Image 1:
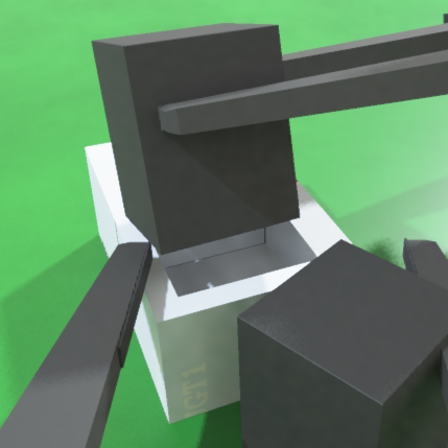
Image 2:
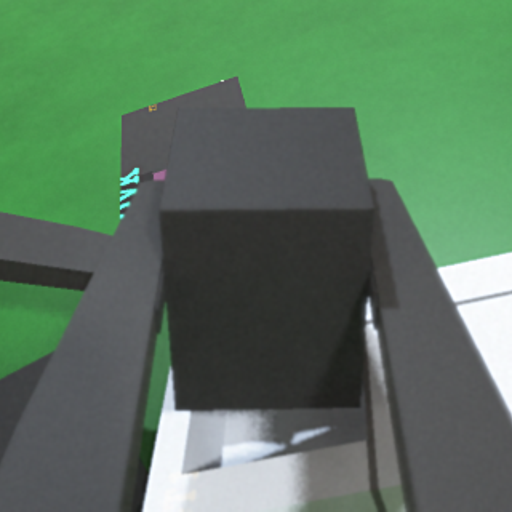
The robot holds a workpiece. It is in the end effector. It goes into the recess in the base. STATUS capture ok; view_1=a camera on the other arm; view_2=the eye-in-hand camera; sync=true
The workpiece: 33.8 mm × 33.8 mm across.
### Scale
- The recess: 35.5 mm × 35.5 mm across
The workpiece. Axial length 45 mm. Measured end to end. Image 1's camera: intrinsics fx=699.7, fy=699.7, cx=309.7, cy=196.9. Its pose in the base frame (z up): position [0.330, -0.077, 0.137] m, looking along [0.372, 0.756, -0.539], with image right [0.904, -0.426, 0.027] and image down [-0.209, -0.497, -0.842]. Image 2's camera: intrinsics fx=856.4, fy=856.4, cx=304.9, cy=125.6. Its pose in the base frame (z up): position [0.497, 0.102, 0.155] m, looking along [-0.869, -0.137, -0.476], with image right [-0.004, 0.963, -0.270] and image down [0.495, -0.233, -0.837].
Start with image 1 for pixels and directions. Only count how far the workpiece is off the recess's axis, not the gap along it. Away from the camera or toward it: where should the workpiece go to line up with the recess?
Away from it
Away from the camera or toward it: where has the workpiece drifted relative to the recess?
Toward it
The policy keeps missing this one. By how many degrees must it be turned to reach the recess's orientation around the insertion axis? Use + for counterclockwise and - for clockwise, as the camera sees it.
-3°
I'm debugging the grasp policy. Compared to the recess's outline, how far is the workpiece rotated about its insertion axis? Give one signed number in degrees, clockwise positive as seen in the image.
-3°
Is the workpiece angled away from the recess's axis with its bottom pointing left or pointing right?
Right
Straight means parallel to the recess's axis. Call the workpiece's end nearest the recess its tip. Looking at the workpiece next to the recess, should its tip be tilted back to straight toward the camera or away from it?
Its tip should be tilted back away from the camera.
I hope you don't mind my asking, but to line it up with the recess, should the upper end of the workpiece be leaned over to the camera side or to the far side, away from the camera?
Camera side
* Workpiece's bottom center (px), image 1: x=209, y=217
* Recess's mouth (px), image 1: x=226, y=236
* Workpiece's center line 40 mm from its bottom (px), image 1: x=183, y=53
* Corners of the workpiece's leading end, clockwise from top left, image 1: x=125, y=216, x=246, y=187, x=300, y=218, x=161, y=255
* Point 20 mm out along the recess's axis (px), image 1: x=223, y=168
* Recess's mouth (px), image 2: x=276, y=384
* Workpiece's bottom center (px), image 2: x=267, y=344
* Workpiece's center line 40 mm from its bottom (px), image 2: x=266, y=175
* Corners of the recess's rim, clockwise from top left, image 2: x=201, y=338, x=358, y=305, x=367, y=440, x=180, y=475
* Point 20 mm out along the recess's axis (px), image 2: x=245, y=310
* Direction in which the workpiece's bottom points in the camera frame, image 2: [-0.02, 0.87, 0.49]
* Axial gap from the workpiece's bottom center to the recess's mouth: 6.9 mm
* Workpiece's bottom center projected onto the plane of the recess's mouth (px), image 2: x=277, y=368
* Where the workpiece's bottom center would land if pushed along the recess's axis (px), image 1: x=210, y=239
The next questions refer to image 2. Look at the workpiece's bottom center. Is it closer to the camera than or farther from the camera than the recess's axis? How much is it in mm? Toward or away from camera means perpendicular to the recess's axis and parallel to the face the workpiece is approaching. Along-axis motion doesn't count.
Farther, 3.9 mm
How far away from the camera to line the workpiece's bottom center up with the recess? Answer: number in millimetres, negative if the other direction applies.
-3.9
